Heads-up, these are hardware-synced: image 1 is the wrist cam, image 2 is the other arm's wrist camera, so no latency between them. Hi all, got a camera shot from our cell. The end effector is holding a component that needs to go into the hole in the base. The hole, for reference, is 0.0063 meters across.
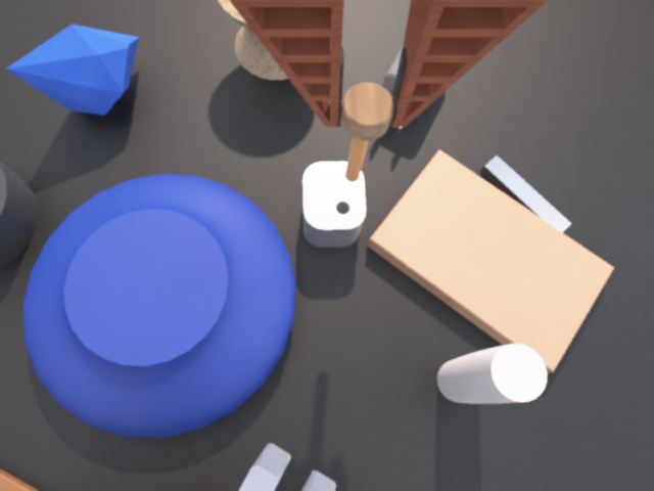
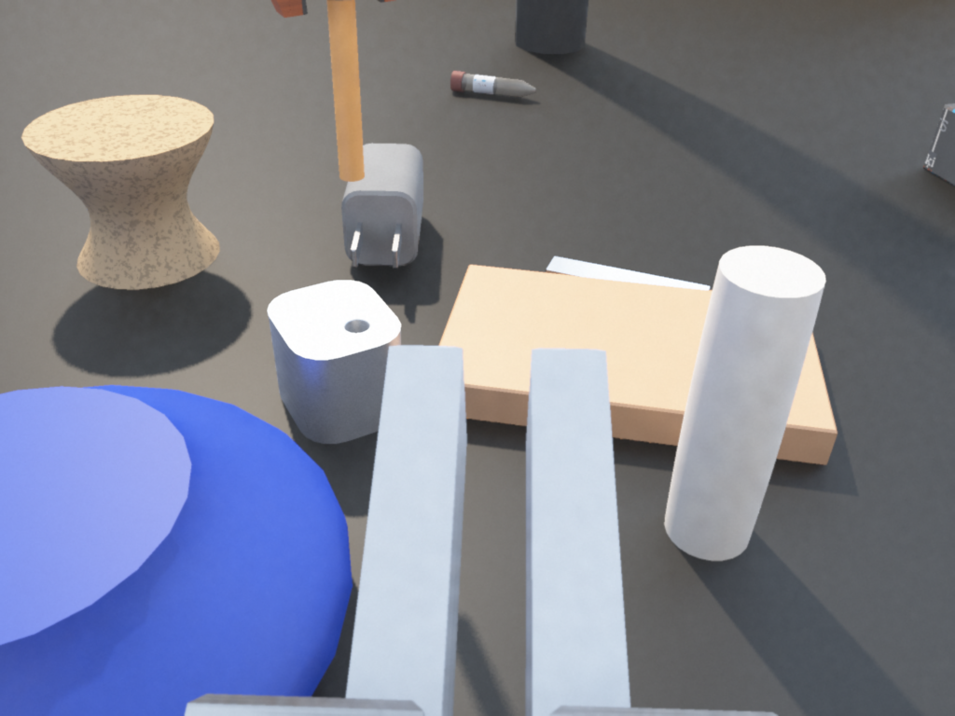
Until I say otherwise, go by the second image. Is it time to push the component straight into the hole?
Not yet. Move the component 1.3 mm left and 3.7 mm away from the camera. Then slide it straight in.
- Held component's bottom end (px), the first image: [352, 175]
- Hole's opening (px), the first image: [342, 207]
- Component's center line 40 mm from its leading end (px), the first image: [365, 115]
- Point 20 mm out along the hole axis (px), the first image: [346, 189]
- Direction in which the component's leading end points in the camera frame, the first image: [-0.05, 0.30, 0.95]
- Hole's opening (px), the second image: [357, 325]
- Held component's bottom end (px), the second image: [352, 176]
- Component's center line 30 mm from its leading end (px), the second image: [343, 34]
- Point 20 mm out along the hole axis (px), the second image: [352, 255]
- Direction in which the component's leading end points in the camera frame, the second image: [-0.02, 0.81, 0.58]
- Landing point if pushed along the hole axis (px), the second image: [362, 333]
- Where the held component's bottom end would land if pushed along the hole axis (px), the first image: [343, 215]

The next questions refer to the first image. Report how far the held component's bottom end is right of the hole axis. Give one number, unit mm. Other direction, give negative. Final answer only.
+0.8

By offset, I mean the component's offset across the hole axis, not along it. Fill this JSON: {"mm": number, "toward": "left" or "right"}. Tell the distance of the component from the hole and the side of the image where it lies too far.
{"mm": 0.8, "toward": "right"}
